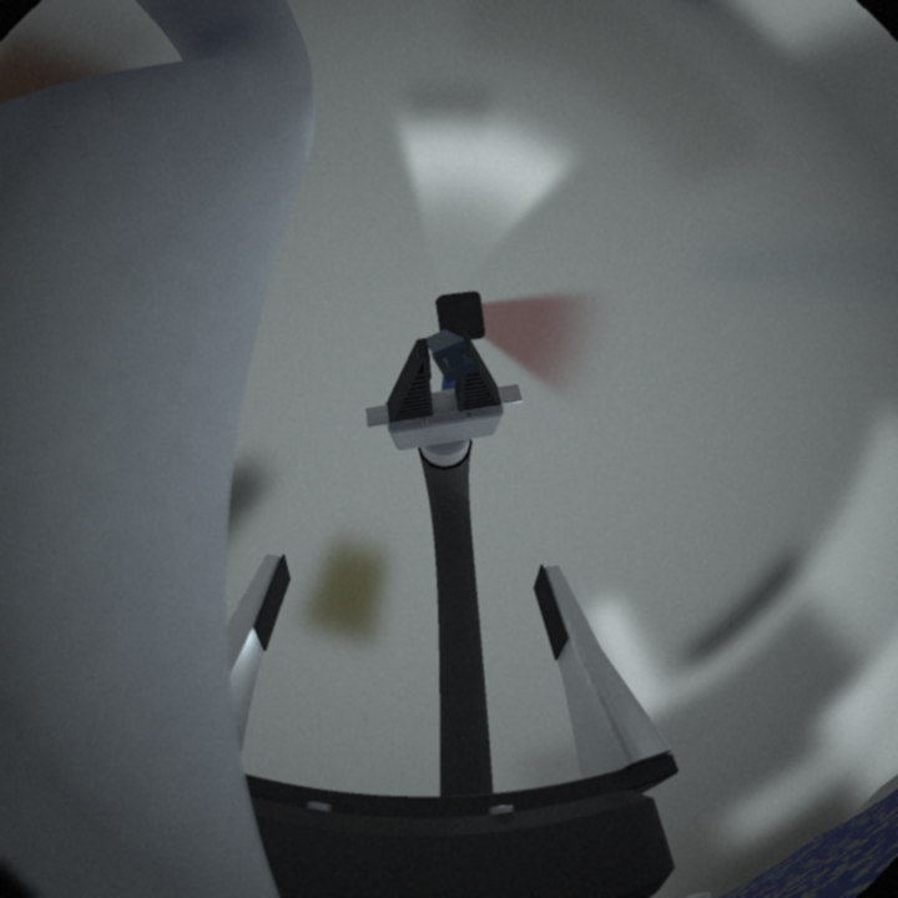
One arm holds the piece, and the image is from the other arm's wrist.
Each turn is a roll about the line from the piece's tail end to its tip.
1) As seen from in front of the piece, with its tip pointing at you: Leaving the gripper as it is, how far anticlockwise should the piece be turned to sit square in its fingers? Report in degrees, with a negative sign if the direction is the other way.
-16

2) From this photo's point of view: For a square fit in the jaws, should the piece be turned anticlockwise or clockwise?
clockwise

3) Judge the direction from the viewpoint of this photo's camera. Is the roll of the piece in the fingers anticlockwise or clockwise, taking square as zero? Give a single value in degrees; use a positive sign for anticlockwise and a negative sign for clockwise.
16

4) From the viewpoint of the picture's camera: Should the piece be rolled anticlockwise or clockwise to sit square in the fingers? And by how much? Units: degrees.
clockwise, 16°
